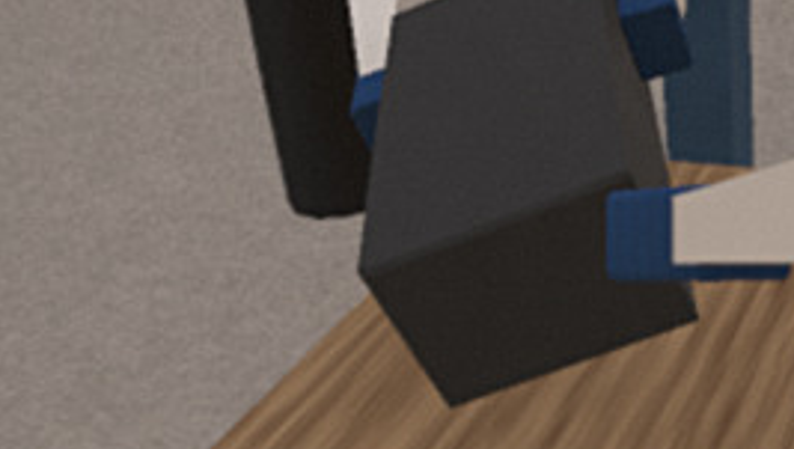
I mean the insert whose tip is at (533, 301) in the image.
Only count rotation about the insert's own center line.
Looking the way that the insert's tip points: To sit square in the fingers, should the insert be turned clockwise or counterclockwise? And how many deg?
counterclockwise, 3°
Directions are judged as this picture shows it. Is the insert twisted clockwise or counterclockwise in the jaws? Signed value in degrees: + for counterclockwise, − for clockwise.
3
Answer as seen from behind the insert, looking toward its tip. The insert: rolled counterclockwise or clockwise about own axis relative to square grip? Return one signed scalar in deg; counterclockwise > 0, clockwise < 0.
-3
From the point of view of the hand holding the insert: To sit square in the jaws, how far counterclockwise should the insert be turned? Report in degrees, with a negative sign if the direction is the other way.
3
